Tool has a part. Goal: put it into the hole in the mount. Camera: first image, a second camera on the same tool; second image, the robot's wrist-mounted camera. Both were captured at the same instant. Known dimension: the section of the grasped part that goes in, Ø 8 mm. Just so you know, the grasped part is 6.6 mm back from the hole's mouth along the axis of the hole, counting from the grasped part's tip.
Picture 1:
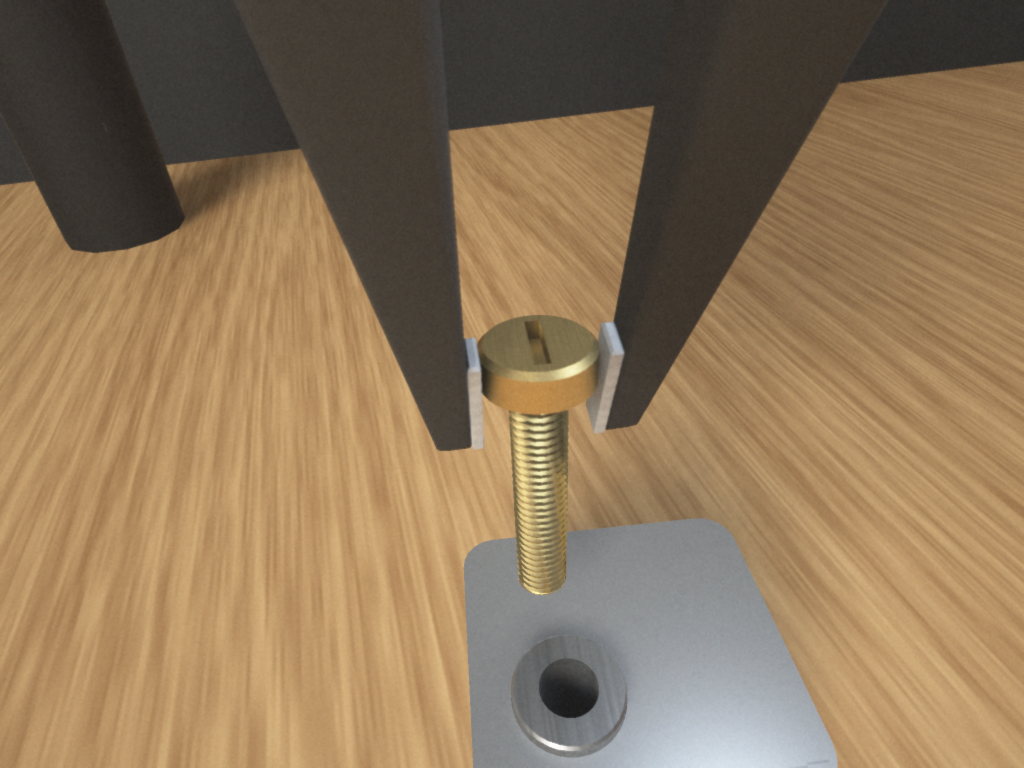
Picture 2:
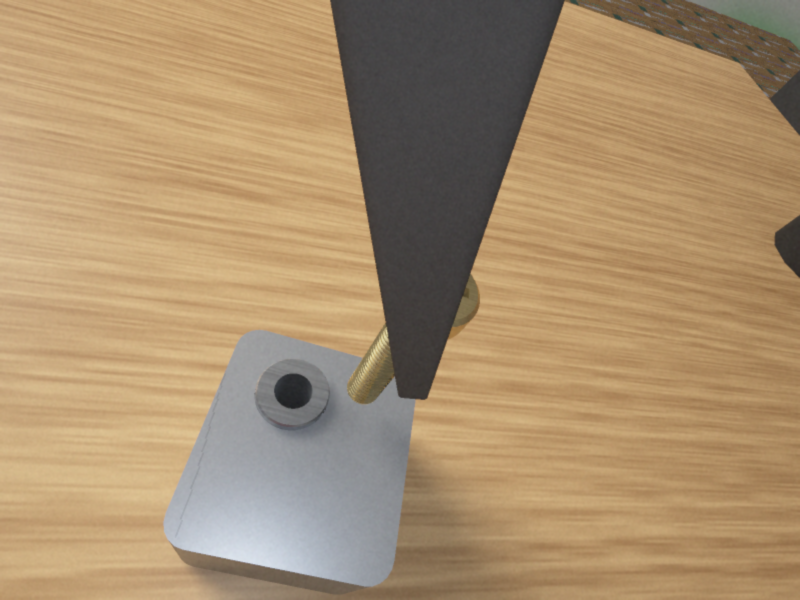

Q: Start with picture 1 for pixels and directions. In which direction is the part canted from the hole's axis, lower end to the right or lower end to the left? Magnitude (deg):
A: 0 deg
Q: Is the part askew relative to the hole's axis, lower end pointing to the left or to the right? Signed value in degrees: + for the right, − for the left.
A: 0
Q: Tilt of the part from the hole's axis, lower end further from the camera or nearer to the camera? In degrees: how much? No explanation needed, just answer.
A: Nearer, 3 deg
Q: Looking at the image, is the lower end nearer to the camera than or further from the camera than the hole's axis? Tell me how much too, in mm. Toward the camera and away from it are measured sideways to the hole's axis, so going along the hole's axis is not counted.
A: Further, 15 mm
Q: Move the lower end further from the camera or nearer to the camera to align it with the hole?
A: Nearer
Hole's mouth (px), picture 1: [568, 687]
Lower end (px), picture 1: [542, 575]
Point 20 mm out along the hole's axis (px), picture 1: [571, 610]
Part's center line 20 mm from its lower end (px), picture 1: [540, 485]
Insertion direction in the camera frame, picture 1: [0.04, 0.79, 0.61]
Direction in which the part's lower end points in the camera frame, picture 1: [0.04, 0.82, 0.57]
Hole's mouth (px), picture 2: [293, 390]
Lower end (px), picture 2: [362, 389]
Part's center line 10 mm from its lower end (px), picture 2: [375, 371]
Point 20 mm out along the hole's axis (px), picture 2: [304, 351]
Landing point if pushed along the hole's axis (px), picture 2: [356, 399]
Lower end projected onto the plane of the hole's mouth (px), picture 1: [542, 599]
